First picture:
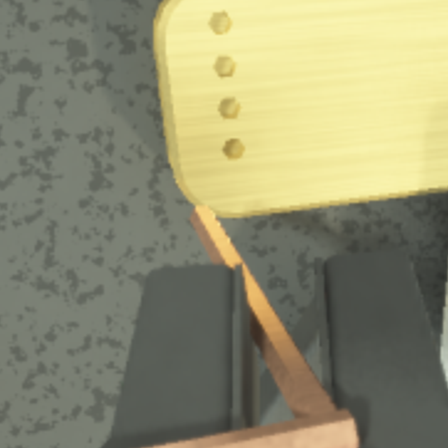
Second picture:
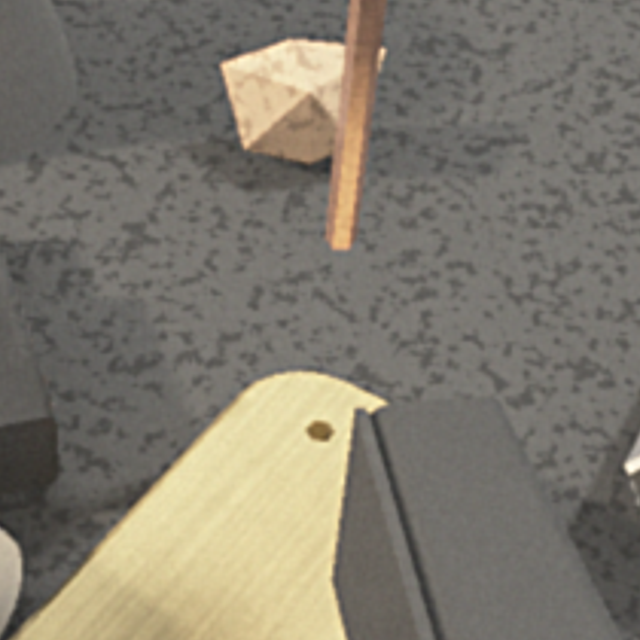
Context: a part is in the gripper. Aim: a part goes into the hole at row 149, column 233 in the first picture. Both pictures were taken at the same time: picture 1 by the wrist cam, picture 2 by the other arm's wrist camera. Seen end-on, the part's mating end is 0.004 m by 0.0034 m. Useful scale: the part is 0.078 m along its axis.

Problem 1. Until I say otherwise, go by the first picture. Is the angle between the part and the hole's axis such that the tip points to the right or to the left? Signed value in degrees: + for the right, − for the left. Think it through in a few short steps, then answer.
Tip at (201, 216)
50 mm back along its center line: (267, 330)
If it were straight, that would be at (252, 333)
The difference has a component of 15.9 px to the right
At about 9.09 px/mm, that's 15.9 / 9.09 = 1.7 mm
Its rear end leans asin(1.7 / 50) = 2° that way, so its tip points to the left
Final answer: -2
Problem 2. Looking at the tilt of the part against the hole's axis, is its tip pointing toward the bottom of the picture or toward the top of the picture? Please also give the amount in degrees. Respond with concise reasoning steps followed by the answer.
Tip at (201, 216)
50 mm back along its center line: (267, 330)
If it were straight, that would be at (252, 333)
The difference has a component of 1.6 px toward the top of the picture
At about 8.44 px/mm, that's 1.6 / 8.44 = 0.2 mm
Its rear end leans asin(0.2 / 50) = 0° that way
Final answer: 0 degrees
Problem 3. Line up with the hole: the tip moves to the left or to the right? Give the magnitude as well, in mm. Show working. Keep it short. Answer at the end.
Tip at (201, 216), hole at (233, 149)
Gap along the axis ≈ 24.4 mm
Pushed straight in, it lands at (187, 182)
Its miss has a component of 48.6 px to the left
Scale that way ≈ 5.58 px/mm
Offset = 48.6 / 5.58 = 8.7 mm
Final answer: right, 8.7 mm
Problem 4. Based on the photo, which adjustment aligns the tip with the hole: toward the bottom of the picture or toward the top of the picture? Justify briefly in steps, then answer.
Tip at (201, 216), hole at (233, 149)
Gap along the axis ≈ 24.4 mm
Pushed straight in, it lands at (187, 182)
Its miss has a component of 30.2 px toward the bottom of the picture
Scale that way ≈ 5.45 px/mm
Offset = 30.2 / 5.45 = 5.5 mm
Final answer: up
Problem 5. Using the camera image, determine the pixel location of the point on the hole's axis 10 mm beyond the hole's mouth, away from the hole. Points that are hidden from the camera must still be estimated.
(241, 160)
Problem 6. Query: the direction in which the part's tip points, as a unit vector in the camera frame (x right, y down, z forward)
[-0.31, -0.31, 0.90]
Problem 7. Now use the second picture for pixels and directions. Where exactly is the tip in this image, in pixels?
(340, 240)
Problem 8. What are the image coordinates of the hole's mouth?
(320, 431)
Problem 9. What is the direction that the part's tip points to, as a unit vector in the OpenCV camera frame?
[0.02, 0.64, 0.77]
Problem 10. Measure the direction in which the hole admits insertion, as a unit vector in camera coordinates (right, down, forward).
[0.00, 0.66, 0.75]
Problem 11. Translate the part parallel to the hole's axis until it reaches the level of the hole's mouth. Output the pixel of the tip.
(322, 376)
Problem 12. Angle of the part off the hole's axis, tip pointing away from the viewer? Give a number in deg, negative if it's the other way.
2
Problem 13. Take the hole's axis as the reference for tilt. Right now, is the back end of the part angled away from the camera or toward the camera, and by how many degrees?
Toward the camera, 2 degrees
